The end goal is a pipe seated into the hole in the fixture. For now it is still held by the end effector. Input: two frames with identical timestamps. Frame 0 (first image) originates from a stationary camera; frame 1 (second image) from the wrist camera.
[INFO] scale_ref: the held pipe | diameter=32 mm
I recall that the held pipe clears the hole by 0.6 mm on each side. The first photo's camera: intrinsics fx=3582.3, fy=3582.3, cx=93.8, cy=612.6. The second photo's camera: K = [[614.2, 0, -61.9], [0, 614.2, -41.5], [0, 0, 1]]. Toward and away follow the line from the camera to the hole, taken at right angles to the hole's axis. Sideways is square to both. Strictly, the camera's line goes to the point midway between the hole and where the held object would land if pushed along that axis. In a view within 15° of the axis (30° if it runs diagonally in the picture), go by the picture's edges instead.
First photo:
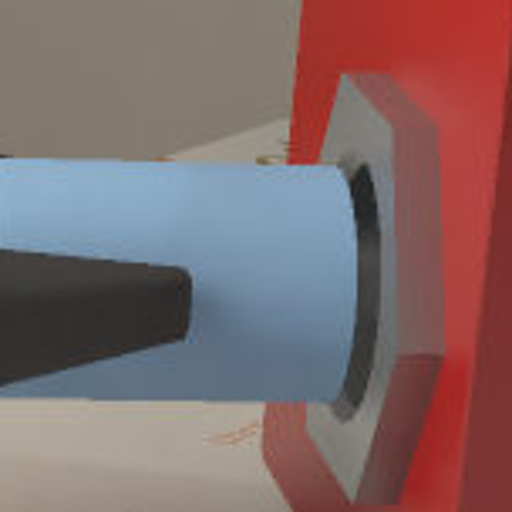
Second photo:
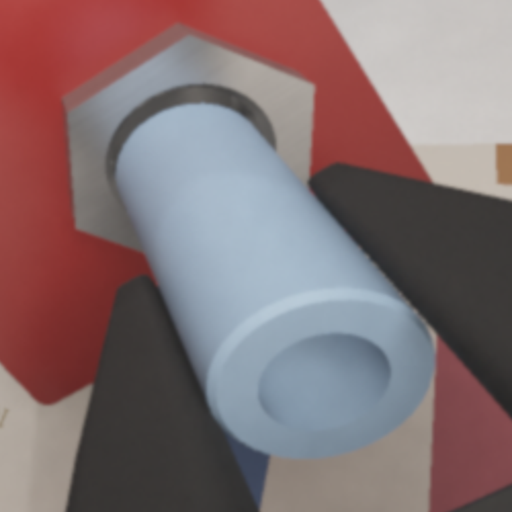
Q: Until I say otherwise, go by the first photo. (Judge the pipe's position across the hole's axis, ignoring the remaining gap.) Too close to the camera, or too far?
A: Too far.
